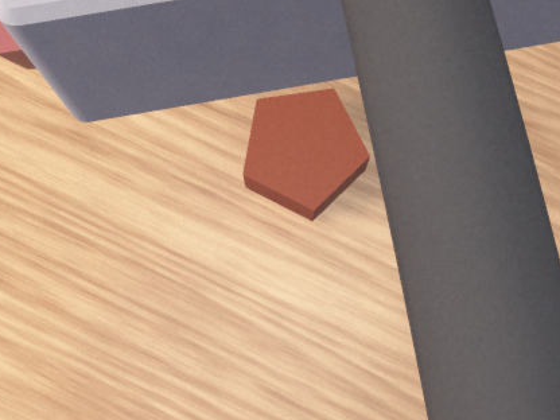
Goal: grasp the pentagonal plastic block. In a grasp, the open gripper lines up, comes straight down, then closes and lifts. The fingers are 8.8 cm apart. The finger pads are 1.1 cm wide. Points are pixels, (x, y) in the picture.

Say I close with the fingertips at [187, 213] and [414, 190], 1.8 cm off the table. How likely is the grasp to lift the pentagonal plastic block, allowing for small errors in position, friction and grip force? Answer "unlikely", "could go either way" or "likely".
unlikely
